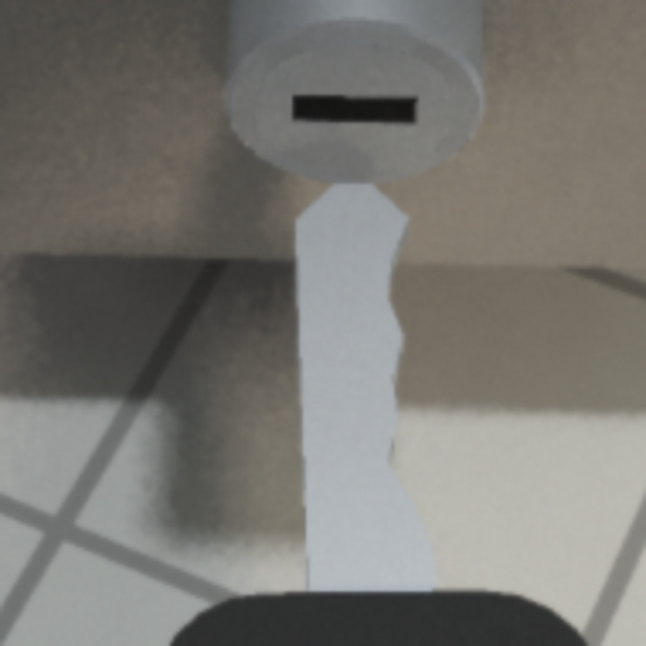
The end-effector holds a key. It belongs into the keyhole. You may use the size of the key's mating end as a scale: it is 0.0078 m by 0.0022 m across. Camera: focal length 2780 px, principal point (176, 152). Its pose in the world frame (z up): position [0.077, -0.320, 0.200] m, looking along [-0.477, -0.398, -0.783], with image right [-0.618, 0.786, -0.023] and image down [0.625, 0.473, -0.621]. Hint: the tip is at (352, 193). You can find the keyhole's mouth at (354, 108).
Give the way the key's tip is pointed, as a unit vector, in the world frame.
[-0.79, -0.62, -0.01]
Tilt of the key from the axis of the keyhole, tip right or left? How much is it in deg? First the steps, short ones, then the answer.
Tip at (352, 193)
30 mm back along its center line: (372, 588)
If it were straight, that would be at (348, 589)
The difference has a component of 23.8 px right
At about 16.74 px/mm, that's 23.8 / 16.74 = 1.4 mm
Its rear end leans asin(1.4 / 30) = 3° that way, so its tip points left
Answer: Left, 3 deg
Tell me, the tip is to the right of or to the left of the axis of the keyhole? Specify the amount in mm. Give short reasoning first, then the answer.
Tip at (352, 193), keyhole at (354, 108)
Gap along the axis ≈ 7.2 mm
Pushed straight in, it lands at (353, 109)
Its miss has a component of 1.5 px left
Scale that way ≈ 14.69 px/mm
Offset = 1.5 / 14.69 = 0.1 mm
Answer: Left, 0.1 mm
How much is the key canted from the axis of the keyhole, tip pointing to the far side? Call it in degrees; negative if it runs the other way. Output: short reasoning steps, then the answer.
Tip at (352, 193)
30 mm back along its center line: (372, 588)
If it were straight, that would be at (348, 589)
The difference has a component of 1.7 px to the near side
At about 8.33 px/mm, that's 1.7 / 8.33 = 0.2 mm
Its rear end leans asin(0.2 / 30) = 0° that way
Answer: 0
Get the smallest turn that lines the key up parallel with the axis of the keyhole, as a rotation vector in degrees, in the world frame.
[0, 0, -3]
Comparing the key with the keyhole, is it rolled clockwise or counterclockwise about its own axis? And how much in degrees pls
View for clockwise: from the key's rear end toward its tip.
0 deg
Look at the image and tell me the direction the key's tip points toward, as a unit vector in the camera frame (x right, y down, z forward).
[0.00, -0.78, 0.63]
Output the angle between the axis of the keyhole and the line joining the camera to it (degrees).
51 deg
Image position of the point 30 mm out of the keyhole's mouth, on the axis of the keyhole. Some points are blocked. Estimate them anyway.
(351, 486)
